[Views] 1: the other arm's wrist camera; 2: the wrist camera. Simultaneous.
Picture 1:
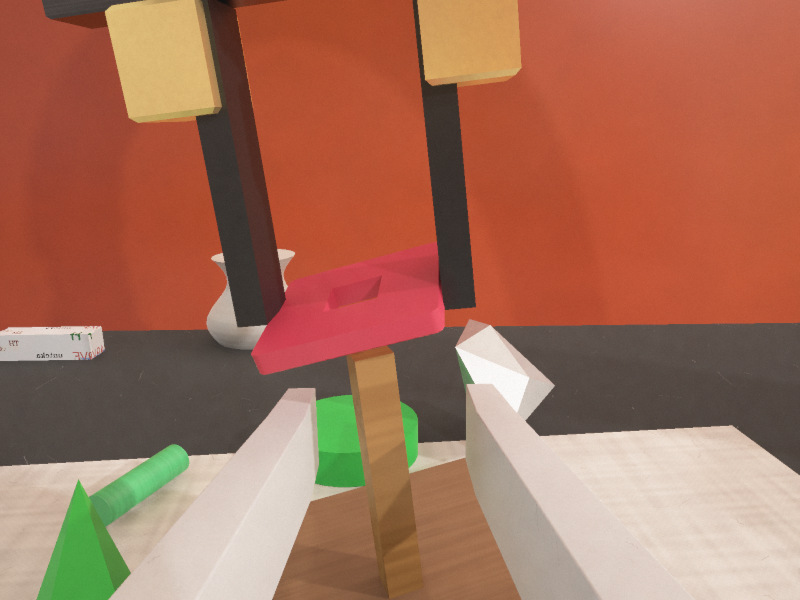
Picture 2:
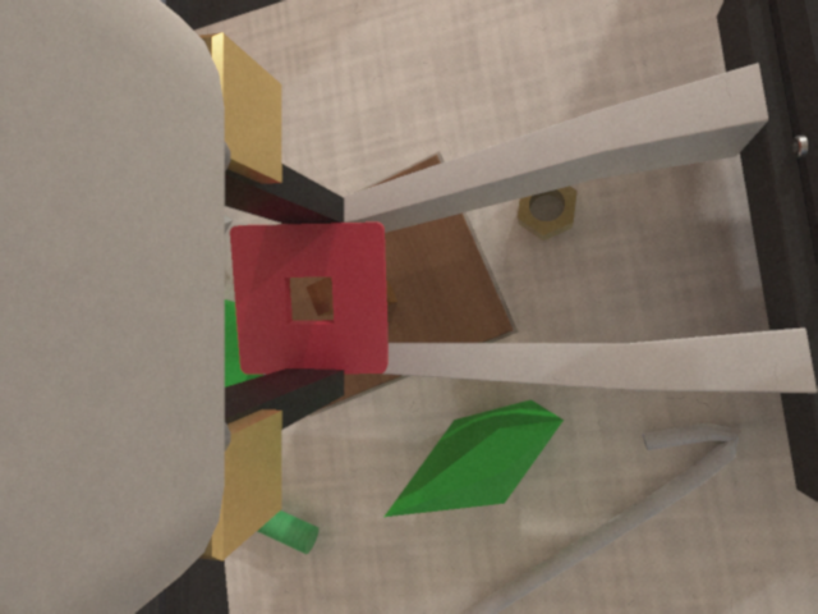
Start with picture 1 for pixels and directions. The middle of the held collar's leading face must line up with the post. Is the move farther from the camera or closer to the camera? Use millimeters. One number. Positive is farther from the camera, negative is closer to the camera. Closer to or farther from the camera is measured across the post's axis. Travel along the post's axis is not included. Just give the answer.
0.2
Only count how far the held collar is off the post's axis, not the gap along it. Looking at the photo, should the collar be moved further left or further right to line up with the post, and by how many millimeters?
Further right, 0.7 mm
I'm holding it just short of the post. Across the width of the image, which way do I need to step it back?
To the right.
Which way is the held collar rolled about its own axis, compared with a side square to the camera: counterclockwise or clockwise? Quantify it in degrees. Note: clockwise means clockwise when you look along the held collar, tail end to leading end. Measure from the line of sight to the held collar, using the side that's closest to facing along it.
clockwise, 15°
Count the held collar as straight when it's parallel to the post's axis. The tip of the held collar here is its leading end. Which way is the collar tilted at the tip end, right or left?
Right
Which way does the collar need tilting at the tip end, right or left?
Left
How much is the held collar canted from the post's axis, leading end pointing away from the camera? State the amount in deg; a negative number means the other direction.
7
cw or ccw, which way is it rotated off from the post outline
cw
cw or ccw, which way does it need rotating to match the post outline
ccw
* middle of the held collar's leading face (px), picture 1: (360, 311)
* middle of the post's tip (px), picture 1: (369, 351)
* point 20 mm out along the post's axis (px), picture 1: (356, 261)
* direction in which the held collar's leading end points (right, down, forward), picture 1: [0.29, 0.87, 0.39]
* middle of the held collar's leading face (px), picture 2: (313, 297)
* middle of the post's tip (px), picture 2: (325, 295)
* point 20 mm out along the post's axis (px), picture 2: (294, 294)
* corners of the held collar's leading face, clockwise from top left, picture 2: (236, 225), (384, 221), (389, 368), (247, 368)
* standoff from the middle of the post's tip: 9.1 mm
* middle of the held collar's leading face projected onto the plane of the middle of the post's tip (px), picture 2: (326, 297)
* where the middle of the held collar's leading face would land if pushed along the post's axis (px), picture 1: (366, 351)
